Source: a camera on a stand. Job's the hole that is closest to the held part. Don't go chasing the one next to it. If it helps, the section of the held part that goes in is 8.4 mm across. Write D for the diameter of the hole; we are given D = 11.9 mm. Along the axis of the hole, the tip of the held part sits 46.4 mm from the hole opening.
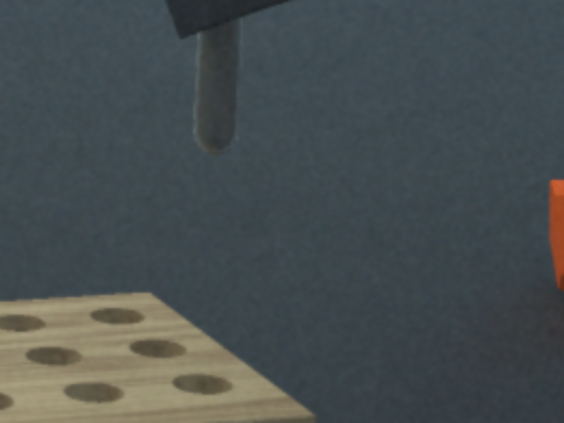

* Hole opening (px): [202, 384]
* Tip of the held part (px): [214, 153]
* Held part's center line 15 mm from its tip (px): [218, 76]
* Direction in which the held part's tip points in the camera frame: [0.01, 0.97, 0.25]
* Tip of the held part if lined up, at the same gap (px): [215, 153]
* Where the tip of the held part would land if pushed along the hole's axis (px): [202, 384]
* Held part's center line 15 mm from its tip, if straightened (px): [219, 76]
